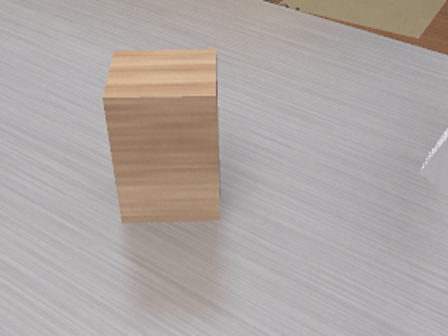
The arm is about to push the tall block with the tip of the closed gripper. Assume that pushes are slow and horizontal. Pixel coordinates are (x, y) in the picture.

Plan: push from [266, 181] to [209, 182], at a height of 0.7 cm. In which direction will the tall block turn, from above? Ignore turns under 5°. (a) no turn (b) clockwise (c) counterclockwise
a
